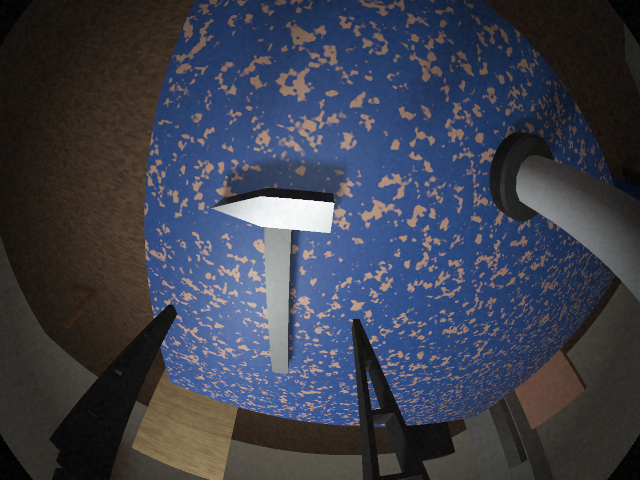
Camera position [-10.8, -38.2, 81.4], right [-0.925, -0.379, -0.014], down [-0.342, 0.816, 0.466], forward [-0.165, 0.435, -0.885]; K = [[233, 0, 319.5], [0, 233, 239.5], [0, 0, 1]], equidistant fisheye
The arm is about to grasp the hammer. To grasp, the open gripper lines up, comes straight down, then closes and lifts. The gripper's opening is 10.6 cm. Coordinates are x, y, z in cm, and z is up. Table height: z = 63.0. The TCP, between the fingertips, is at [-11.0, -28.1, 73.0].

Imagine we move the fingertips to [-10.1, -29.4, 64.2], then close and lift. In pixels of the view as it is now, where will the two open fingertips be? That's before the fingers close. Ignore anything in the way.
[216, 226] and [338, 228]

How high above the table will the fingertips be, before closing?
1.2 cm

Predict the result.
It's held firmly, and lifts cleanly.

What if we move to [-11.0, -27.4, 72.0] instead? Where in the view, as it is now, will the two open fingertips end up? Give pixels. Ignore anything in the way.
[182, 305] and [345, 318]

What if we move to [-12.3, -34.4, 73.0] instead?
[202, 231] and [441, 237]
